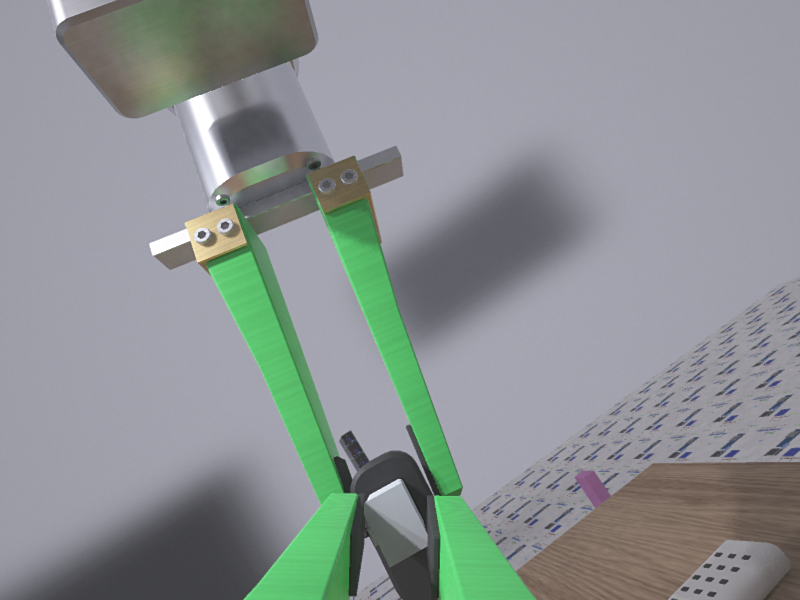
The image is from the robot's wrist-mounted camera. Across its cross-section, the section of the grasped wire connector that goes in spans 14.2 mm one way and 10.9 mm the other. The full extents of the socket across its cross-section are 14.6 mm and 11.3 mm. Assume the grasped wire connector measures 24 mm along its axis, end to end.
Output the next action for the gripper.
It's lined up and straight, so slide it straight in.

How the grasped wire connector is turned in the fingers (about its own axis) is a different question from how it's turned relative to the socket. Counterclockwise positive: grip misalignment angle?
+29°
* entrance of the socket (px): (396, 509)
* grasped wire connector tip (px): (396, 510)
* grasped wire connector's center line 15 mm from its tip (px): (395, 518)
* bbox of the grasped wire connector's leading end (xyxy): [367, 477, 425, 543]
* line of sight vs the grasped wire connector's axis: 8°
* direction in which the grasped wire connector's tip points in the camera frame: [0.00, 0.22, 0.98]

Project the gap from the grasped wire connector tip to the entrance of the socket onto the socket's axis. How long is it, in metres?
Can't tell exactly when looking along the axis: roughly 0.0000 to 0.0060 m. A look from the side would help.
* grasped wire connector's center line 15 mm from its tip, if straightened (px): (395, 518)
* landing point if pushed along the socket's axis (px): (396, 509)
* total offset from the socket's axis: 0.0002 m
